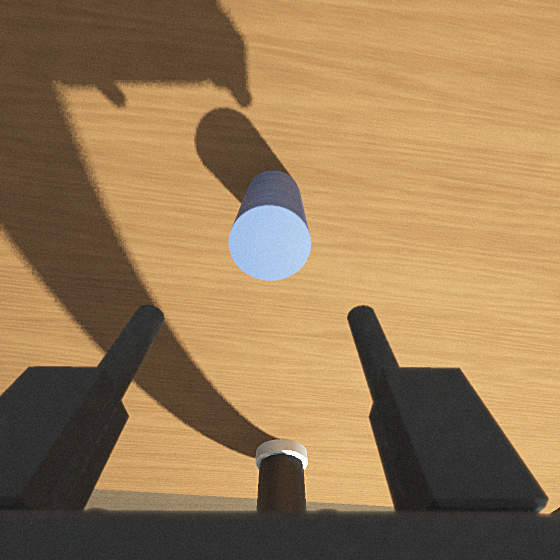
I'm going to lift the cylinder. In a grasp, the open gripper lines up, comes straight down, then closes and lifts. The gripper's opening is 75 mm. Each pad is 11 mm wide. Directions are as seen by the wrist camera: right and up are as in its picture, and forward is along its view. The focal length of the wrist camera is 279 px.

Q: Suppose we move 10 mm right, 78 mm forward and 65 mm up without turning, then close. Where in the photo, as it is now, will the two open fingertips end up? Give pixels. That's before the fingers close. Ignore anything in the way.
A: [225, 205] and [333, 205]

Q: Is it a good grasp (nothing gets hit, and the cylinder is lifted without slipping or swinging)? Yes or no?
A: Yes

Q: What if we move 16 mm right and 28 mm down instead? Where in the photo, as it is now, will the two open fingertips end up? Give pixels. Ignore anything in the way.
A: [203, 380] and [383, 381]

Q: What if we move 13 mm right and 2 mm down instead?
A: [197, 318] and [377, 318]

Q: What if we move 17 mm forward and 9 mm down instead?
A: [180, 328] and [337, 328]
